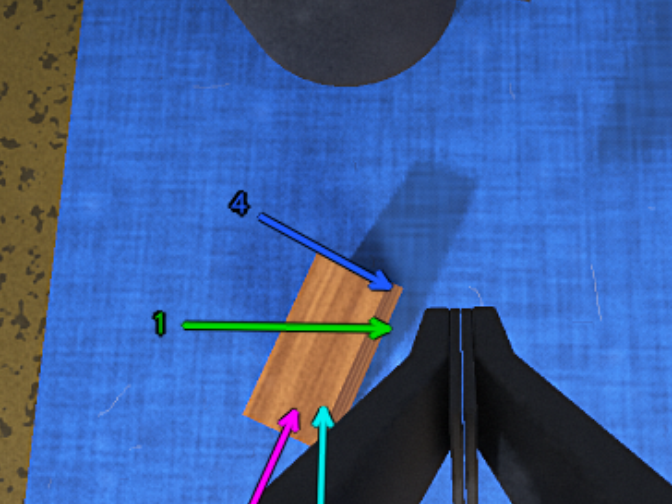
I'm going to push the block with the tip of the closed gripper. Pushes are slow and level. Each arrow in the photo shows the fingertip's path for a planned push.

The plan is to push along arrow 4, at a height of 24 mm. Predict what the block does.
It slides, and turns clockwise by about 65° (seen from above).
